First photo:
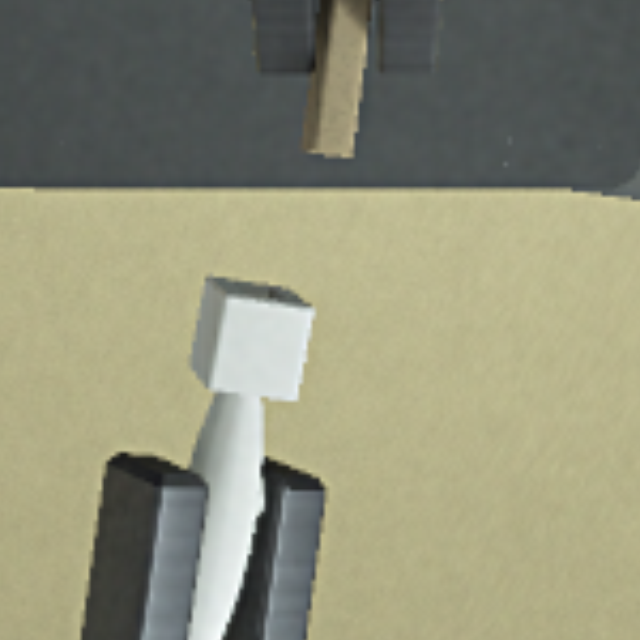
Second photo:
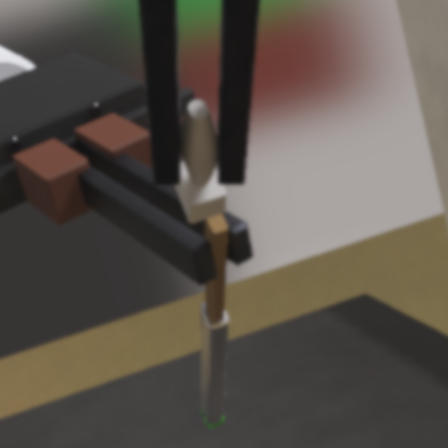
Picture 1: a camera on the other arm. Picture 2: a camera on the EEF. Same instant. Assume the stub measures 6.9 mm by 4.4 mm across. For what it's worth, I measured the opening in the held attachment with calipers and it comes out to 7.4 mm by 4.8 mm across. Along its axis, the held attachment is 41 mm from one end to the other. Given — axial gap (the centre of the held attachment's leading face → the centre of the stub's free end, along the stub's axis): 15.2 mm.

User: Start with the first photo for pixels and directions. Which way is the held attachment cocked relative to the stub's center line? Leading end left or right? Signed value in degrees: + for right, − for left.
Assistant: 3

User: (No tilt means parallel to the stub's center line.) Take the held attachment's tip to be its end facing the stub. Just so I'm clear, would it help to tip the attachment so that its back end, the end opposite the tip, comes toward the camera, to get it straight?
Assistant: Yes

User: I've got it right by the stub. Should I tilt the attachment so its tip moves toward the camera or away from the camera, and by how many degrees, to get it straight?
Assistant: Tip away from the camera, 4°

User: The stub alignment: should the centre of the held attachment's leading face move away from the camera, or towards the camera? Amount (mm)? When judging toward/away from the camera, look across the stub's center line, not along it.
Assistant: 0.3 mm away

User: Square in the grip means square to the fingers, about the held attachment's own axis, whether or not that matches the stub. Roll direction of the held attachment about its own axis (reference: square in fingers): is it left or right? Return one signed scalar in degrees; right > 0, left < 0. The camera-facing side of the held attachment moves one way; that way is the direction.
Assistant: -20

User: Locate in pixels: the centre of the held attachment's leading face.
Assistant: (258, 290)

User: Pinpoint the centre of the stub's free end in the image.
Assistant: (325, 154)

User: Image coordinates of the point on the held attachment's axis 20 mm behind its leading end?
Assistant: (223, 475)

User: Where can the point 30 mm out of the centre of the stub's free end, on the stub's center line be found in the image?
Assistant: (287, 435)

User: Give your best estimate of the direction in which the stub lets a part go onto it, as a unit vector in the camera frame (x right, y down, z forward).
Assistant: [0.13, -0.99, 0.03]

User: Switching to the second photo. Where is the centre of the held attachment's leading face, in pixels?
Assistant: (200, 198)

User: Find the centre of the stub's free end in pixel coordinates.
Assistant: (216, 220)

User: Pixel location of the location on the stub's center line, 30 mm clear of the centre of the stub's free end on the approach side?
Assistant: (218, 156)

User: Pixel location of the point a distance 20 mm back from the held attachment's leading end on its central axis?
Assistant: (199, 158)

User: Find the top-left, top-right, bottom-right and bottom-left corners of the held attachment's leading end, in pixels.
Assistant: (173, 184), (209, 172), (226, 212), (190, 224)

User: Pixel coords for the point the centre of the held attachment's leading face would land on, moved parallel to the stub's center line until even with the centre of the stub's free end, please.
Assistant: (200, 228)

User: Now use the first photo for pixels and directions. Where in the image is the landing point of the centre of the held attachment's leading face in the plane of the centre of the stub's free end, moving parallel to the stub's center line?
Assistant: (278, 147)
